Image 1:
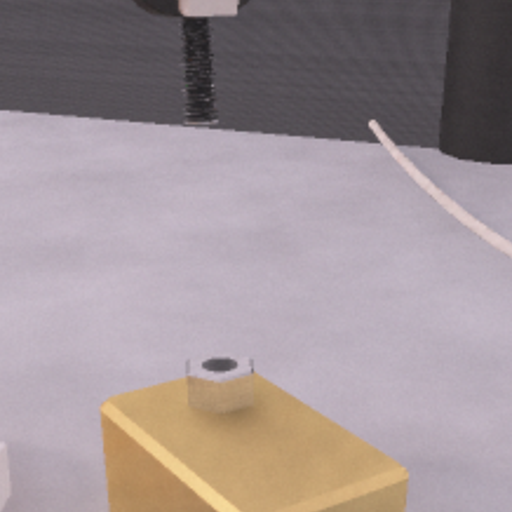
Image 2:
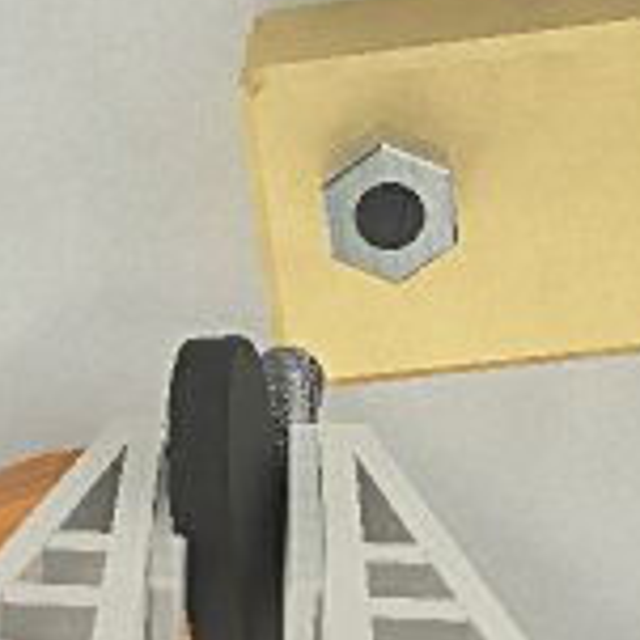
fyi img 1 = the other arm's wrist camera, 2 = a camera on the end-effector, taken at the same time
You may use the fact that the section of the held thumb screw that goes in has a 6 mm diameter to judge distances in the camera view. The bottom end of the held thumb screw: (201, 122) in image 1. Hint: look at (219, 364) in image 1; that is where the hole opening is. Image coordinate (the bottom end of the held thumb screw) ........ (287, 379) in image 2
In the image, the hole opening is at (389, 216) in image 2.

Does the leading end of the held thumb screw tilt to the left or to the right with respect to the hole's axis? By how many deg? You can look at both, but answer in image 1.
2° right
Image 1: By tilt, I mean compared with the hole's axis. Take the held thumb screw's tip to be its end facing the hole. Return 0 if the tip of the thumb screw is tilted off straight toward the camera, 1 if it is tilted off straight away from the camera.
0
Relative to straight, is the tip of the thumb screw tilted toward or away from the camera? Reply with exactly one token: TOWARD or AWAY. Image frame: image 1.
TOWARD
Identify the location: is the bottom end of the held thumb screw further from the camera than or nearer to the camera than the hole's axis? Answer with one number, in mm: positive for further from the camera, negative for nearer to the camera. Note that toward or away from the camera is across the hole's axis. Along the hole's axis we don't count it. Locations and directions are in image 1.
+8.1
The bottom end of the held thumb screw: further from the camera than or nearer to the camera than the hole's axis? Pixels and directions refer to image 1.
Further
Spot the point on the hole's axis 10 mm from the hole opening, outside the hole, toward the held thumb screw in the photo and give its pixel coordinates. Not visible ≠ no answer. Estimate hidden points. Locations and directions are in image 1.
(218, 312)
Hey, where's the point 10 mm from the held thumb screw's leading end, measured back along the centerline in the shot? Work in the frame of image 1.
(197, 58)
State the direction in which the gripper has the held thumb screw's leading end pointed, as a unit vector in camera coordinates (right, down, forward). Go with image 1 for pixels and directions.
[0.04, 0.90, 0.43]
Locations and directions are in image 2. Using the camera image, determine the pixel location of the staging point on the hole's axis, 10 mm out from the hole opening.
(391, 253)
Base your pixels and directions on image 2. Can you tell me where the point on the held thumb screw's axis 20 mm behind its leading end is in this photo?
(249, 499)
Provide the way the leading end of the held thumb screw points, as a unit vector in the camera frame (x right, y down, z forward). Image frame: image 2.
[0.15, -0.44, 0.88]
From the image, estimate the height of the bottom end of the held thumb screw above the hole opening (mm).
40.8
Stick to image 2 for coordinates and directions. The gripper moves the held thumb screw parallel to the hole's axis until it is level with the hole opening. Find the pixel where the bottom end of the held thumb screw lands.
(299, 203)
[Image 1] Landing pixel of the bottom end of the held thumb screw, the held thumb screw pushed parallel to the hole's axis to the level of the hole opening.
(208, 347)
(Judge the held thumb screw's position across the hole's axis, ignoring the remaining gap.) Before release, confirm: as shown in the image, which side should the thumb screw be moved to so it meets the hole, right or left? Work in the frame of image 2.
Right
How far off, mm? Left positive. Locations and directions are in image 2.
8.3 mm
